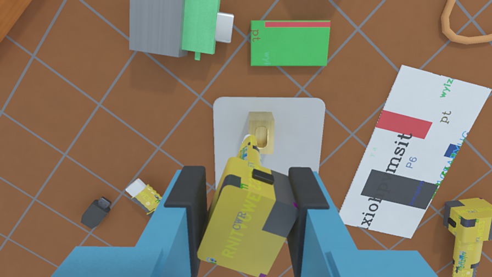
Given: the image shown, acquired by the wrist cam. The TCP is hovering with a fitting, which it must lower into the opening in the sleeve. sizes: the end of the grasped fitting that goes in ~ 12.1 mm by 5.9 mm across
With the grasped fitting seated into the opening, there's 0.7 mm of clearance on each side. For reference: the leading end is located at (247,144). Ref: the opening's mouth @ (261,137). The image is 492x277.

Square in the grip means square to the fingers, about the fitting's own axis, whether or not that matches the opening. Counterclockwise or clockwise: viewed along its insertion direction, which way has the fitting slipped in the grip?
It has slipped clockwise in the grip.

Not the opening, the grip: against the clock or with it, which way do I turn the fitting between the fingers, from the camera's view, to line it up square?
against

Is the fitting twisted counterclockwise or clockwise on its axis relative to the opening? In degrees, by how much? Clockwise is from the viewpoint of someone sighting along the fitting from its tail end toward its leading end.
20° clockwise

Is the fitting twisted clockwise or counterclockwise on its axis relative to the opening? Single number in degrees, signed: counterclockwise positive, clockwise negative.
-20

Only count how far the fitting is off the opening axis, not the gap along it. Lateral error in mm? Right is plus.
-8.2 mm

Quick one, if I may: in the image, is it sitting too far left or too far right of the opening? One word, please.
left

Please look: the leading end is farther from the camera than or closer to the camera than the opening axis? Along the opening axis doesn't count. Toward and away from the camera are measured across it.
closer

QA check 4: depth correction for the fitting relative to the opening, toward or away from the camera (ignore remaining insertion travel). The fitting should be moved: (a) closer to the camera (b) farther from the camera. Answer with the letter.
b
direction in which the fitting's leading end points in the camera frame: [0.01, -0.33, 0.94]
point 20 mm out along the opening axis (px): (263,150)
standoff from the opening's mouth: 18.4 mm
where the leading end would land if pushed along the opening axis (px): (247,133)
